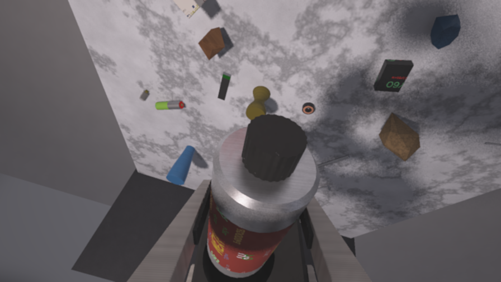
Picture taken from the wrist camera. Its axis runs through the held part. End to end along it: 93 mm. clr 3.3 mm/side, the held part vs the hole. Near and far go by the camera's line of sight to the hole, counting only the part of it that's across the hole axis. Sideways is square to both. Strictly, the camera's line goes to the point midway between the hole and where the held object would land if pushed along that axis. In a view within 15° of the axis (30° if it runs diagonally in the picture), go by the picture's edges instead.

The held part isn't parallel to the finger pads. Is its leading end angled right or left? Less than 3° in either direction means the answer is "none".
Left
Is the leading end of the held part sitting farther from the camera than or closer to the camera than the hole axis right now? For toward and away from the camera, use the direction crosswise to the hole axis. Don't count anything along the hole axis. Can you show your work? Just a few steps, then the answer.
Leading end at (238, 242), hole at (238, 253)
Gap along the axis ≈ 4.6 mm
Pushed straight in, it lands at (239, 245)
Its miss has a component of 6.5 px farther from the camera
Scale that way ≈ 1.66 px/mm
Offset = 6.5 / 1.66 = 3.9 mm
=> Farther
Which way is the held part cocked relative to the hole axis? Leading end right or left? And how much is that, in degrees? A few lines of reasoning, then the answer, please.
Leading end at (238, 242)
50 mm back along its center line: (252, 202)
If it were straight, that would be at (222, 201)
The difference has a component of 27.1 px right
At about 2.27 px/mm, that's 27.1 / 2.27 = 11.9 mm
Its back end leans asin(11.9 / 50) = 14° that way, so its leading end points left
=> Left, 14°
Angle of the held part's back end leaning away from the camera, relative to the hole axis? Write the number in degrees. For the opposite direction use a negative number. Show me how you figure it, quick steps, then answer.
Leading end at (238, 242)
50 mm back along its center line: (252, 202)
If it were straight, that would be at (222, 201)
The difference has a component of 12.3 px closer to the camera
At about 1.99 px/mm, that's 12.3 / 1.99 = 6.2 mm
Its back end leans asin(6.2 / 50) = 7° that way, so its leading end points farther from the camera
=> -7
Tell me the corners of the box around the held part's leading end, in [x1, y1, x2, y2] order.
[210, 216, 265, 274]
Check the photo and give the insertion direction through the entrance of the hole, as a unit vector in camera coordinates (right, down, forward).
[0.10, 0.70, 0.70]
